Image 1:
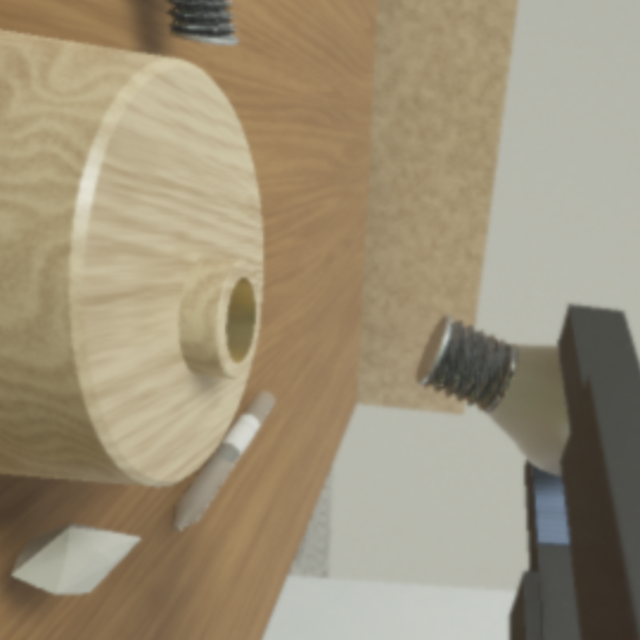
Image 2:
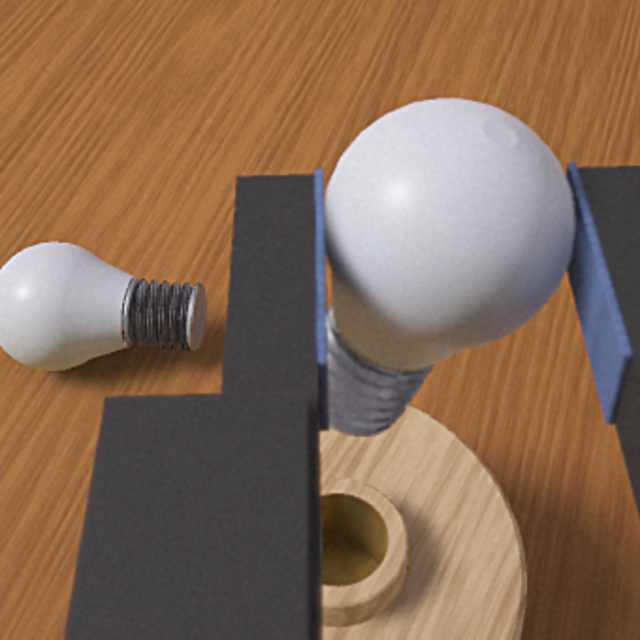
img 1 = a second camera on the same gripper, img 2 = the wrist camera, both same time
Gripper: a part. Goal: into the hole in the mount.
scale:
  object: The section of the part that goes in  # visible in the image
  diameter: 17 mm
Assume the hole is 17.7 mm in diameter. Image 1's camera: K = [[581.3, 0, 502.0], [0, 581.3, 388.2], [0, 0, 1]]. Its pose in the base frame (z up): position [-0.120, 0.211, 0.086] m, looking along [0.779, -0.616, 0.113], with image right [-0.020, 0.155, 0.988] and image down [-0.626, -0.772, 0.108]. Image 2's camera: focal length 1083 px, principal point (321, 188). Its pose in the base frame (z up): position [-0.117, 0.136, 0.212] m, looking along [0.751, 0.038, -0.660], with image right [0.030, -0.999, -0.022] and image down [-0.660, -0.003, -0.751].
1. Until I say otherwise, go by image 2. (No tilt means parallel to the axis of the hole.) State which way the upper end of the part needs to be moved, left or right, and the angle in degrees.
Left, 20.1 degrees
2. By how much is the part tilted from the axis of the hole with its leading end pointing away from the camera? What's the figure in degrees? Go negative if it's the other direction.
1.2
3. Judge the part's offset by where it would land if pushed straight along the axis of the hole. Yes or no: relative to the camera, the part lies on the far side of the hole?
Yes
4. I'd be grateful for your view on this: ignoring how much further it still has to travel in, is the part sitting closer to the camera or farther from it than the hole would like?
farther
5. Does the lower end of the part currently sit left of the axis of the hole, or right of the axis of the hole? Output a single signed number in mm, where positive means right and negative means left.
2.3
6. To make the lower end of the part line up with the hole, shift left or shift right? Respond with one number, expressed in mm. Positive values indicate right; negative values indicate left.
-2.3
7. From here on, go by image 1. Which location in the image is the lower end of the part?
(430, 348)
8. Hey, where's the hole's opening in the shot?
(241, 320)
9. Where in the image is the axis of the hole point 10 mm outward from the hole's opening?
(292, 326)
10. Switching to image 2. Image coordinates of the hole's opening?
(336, 538)
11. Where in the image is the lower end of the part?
(349, 391)
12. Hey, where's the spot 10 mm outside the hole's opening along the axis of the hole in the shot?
(336, 505)
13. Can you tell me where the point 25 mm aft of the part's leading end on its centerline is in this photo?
(412, 281)
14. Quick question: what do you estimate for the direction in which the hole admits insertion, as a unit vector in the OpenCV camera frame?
[0.02, 0.75, 0.66]
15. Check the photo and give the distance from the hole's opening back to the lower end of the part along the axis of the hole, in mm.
38.7
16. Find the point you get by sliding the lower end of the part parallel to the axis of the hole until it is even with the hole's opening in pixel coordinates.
(350, 533)
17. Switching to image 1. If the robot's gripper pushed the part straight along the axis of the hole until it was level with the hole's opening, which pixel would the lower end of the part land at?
(244, 327)
